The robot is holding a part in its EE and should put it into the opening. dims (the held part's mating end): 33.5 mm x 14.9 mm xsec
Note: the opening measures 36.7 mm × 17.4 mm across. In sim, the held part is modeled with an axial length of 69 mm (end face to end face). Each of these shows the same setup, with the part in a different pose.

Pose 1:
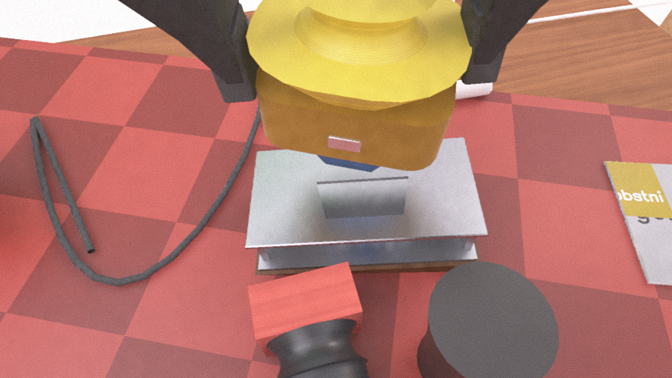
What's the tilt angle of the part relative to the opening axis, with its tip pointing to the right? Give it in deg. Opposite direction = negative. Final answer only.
-6

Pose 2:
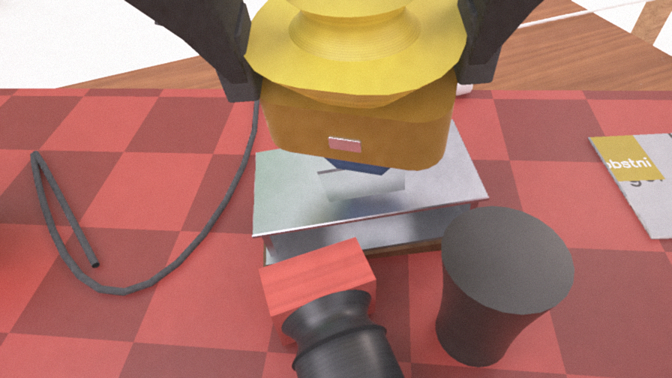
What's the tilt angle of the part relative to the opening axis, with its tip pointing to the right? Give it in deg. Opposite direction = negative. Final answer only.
-2

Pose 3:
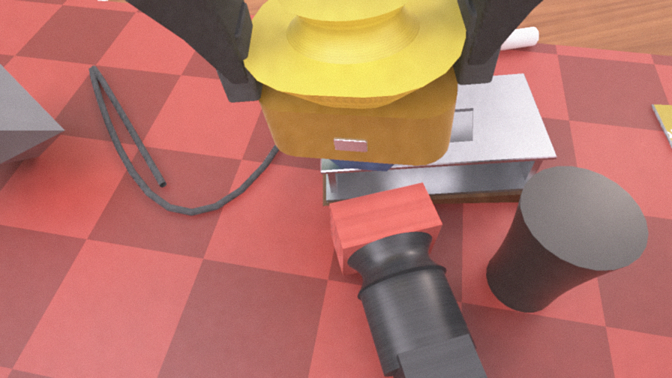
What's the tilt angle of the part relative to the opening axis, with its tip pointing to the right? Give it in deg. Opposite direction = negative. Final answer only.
+2

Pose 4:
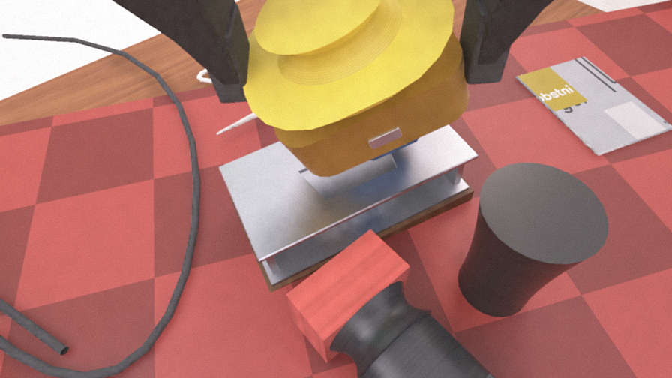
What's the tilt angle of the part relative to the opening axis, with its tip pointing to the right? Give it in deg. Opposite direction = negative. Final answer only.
+16

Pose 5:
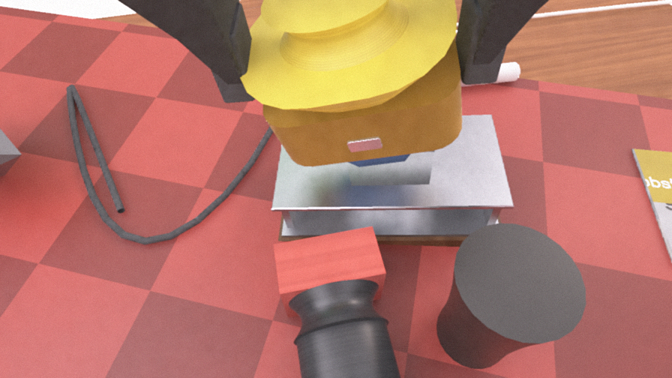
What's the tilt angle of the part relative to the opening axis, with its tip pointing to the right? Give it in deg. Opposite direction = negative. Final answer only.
+10

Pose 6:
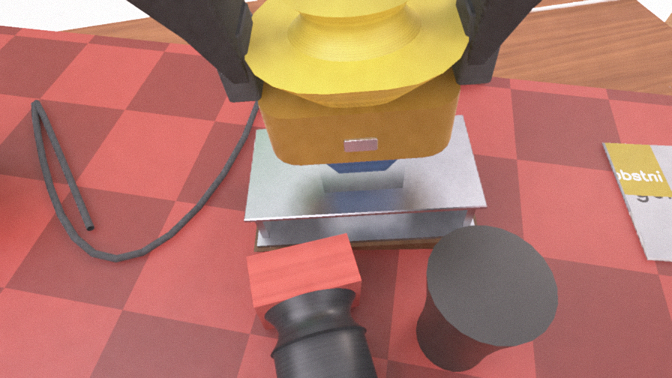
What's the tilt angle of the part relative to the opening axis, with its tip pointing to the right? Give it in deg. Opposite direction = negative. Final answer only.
0

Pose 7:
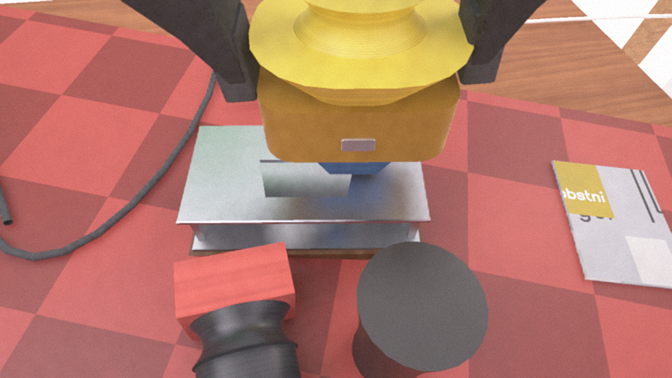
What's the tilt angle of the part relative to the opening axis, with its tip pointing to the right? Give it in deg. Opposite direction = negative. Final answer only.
0

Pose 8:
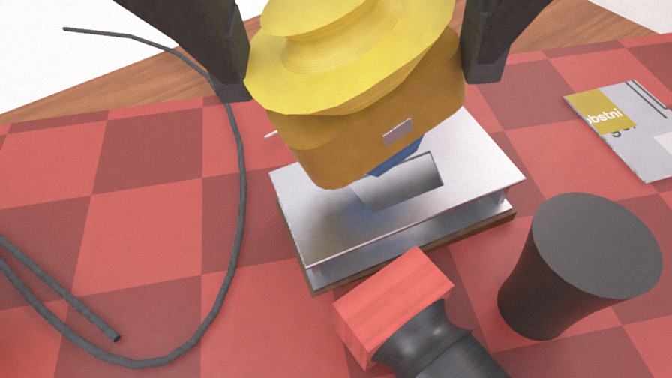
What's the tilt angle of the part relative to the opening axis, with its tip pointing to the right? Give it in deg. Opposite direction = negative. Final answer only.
+15
